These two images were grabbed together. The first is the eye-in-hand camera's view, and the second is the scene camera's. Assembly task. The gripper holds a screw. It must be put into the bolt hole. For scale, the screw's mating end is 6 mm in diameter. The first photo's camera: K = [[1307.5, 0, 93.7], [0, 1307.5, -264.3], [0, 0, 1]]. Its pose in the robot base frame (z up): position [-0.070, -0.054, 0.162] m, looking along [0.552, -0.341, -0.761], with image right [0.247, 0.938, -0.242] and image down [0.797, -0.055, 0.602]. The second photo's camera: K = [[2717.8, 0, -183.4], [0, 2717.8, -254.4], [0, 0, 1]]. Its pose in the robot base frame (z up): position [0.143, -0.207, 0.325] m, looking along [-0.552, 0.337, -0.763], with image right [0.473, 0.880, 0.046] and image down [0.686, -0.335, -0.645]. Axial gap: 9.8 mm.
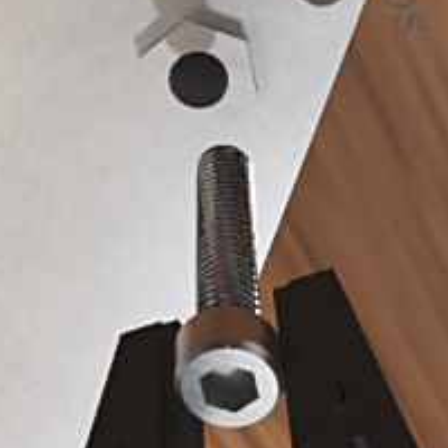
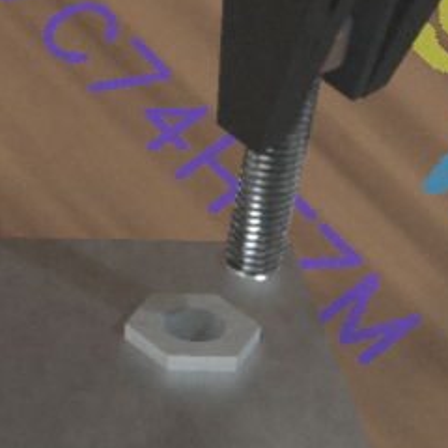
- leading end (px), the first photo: [224, 166]
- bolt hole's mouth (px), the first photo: [198, 80]
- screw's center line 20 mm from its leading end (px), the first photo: [227, 297]
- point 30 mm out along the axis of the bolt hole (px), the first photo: [193, 213]
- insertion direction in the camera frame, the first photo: [0.10, -0.15, 0.98]
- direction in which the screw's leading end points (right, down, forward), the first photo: [0.08, -0.29, 0.95]
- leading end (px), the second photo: [251, 263]
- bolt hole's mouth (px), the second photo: [193, 324]
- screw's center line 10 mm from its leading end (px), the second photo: [268, 184]
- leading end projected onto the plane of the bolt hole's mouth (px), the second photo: [243, 346]
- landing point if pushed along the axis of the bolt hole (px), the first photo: [224, 126]
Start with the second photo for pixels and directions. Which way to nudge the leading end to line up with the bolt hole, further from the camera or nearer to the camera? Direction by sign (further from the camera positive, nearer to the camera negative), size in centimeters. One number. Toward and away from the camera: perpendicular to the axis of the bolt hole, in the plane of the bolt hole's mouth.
+0.3
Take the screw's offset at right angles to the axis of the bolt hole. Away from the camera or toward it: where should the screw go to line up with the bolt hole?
Away from it
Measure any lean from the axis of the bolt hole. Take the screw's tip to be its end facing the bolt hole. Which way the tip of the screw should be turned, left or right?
It should be turned to the right.
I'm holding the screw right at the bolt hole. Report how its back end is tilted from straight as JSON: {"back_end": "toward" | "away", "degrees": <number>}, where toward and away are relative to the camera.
{"back_end": "toward", "degrees": 7}
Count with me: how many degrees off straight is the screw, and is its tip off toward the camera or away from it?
7 degrees, away from the camera.
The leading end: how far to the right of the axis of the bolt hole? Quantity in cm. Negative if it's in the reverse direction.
+0.5
